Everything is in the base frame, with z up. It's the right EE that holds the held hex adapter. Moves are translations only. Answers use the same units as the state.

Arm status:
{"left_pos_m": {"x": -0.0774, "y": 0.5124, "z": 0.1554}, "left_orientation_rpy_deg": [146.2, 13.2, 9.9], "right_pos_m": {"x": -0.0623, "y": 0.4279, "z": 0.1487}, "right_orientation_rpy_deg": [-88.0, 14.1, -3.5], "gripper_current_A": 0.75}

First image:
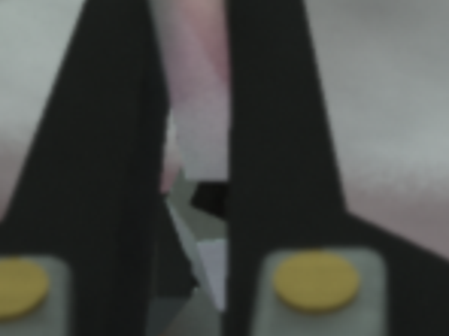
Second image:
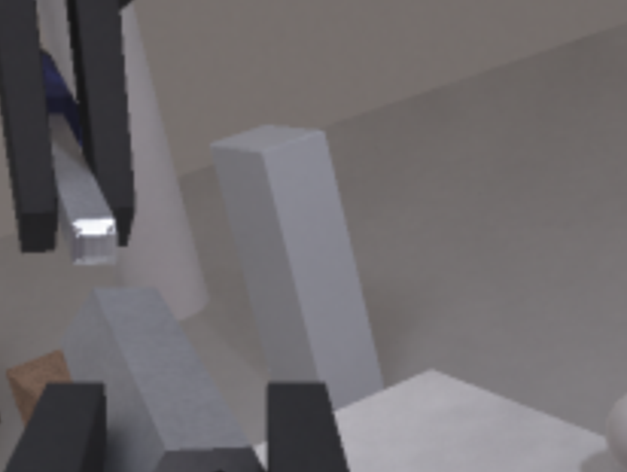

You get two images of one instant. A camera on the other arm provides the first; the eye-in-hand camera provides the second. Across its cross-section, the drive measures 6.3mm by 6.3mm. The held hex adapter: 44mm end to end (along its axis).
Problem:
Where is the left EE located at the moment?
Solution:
{"x": -0.0774, "y": 0.5124, "z": 0.1554}

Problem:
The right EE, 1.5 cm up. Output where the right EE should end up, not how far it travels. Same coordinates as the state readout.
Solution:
{"x": -0.0623, "y": 0.4279, "z": 0.1637}
